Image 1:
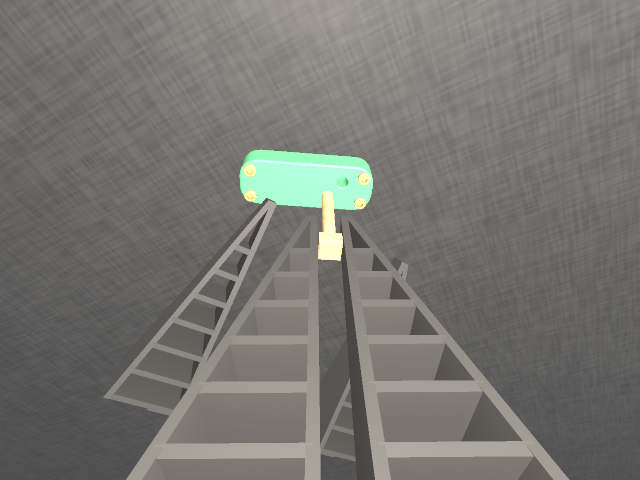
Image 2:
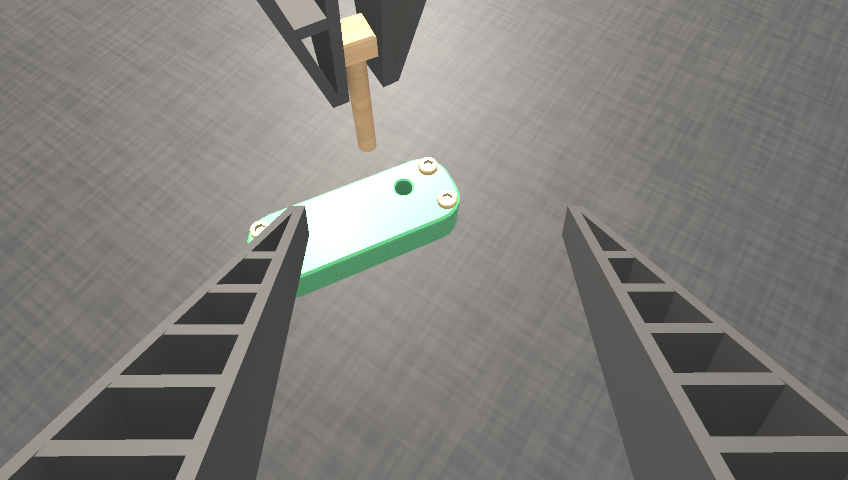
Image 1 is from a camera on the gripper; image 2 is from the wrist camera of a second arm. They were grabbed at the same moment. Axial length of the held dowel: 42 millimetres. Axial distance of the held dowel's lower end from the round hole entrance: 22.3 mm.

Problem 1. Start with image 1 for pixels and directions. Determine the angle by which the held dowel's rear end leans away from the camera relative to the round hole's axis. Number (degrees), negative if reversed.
0
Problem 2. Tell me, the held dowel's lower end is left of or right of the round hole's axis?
left
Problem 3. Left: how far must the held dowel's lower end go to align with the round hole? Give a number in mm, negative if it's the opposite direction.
-8
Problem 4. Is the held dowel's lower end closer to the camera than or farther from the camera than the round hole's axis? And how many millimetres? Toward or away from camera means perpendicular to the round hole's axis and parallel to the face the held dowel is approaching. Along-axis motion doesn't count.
closer, 6 mm
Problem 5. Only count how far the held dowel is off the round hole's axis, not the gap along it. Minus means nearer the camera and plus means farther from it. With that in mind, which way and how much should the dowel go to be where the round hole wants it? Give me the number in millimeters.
+6 mm
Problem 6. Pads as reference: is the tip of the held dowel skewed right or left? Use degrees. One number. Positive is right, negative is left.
0
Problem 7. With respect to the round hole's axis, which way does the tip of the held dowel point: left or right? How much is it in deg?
0 deg
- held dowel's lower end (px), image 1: (327, 196)
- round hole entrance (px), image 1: (342, 183)
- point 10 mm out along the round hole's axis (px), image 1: (343, 192)
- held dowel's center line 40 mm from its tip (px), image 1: (329, 248)
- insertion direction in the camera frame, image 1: [-0.01, -0.59, 0.81]
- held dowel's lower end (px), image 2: (367, 144)
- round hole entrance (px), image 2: (403, 187)
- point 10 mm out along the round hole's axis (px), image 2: (402, 169)
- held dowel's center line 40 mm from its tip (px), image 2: (351, 35)
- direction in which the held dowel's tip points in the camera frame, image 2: [0.00, 0.47, 0.88]
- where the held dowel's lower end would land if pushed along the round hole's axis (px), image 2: (373, 186)
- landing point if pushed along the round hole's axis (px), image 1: (326, 174)
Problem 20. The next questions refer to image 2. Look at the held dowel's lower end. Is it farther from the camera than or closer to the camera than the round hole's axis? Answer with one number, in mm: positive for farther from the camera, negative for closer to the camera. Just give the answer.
1
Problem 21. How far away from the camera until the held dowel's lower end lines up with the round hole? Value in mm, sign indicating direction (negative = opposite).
-1
